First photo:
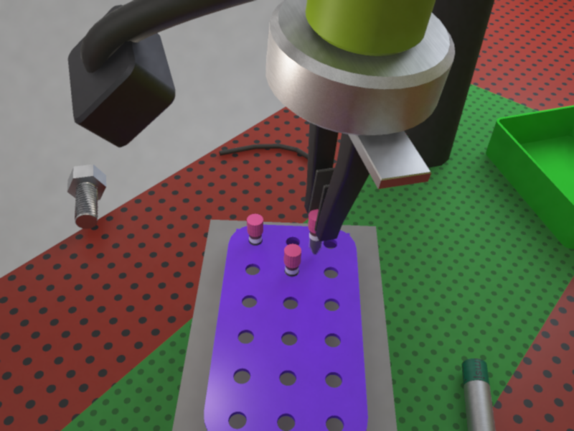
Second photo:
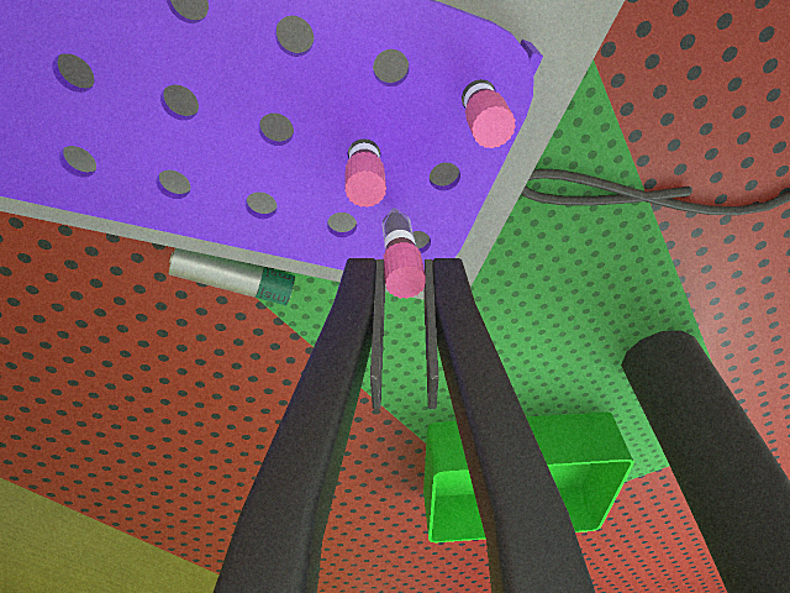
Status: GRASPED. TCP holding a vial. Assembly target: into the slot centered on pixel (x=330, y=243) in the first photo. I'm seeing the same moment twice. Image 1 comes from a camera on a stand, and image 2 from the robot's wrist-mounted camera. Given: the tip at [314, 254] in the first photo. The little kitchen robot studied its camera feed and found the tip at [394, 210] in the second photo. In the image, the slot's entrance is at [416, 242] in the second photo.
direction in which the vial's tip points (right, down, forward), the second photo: [-0.10, -0.64, 0.76]
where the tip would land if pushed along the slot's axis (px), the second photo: [393, 208]
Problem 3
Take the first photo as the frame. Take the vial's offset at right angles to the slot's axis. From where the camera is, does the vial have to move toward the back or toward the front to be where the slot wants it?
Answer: back
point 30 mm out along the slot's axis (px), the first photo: [334, 211]
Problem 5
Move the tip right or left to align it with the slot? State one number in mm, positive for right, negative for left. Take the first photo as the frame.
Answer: 9
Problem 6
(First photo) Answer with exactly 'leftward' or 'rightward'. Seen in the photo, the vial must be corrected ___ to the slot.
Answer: rightward
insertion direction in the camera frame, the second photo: [-0.08, -0.65, 0.76]
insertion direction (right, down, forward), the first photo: [-0.03, 0.70, 0.71]
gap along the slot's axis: 1 mm
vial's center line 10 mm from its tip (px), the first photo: [315, 243]
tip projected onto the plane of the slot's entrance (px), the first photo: [314, 255]
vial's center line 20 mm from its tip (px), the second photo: [400, 248]
